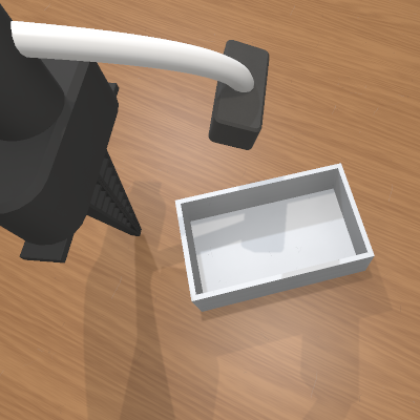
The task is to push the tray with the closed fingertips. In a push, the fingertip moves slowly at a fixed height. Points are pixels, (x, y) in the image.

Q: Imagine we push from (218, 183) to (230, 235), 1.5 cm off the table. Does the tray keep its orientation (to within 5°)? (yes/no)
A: no
